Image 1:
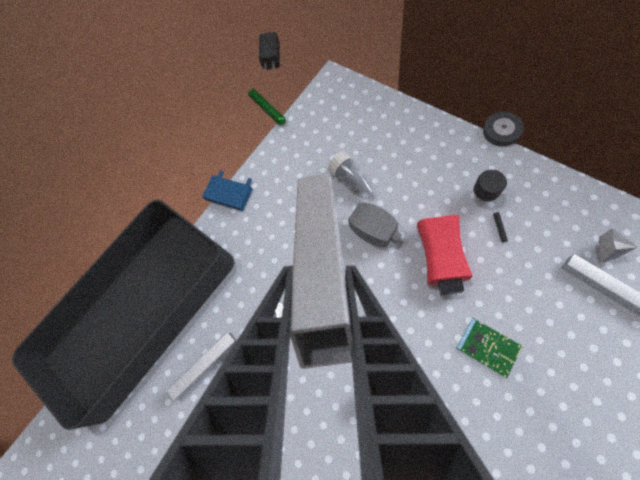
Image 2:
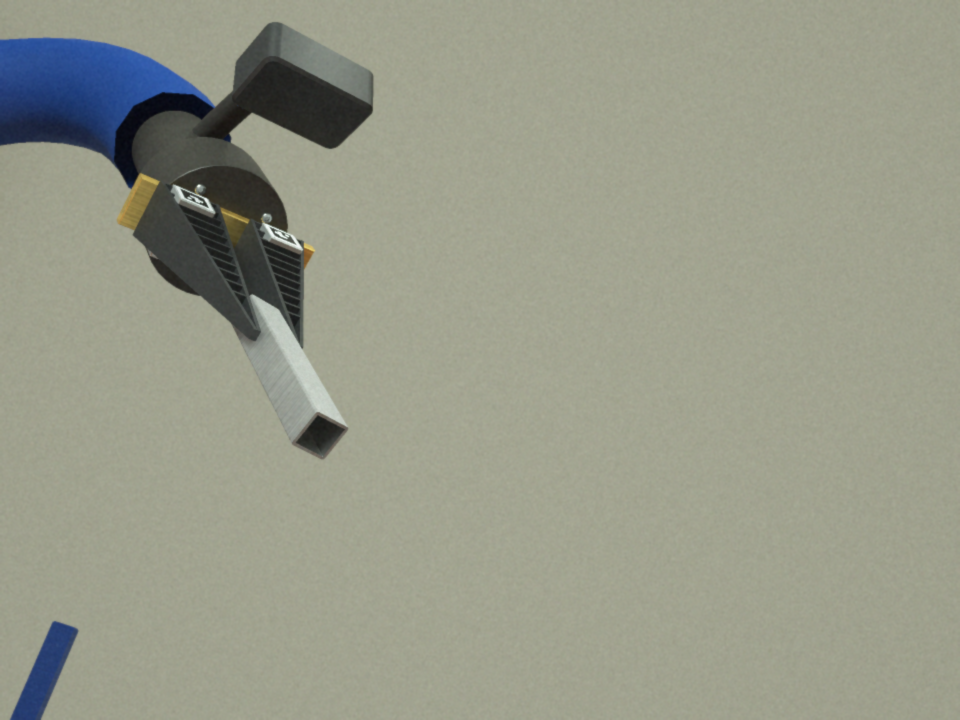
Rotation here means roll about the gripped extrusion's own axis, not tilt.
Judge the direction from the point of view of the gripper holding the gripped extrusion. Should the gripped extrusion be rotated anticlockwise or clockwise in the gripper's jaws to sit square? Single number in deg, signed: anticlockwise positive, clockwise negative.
-9

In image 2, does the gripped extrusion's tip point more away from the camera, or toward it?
Toward

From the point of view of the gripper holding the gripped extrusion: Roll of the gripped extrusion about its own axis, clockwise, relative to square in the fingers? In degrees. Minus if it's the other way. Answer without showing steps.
-9
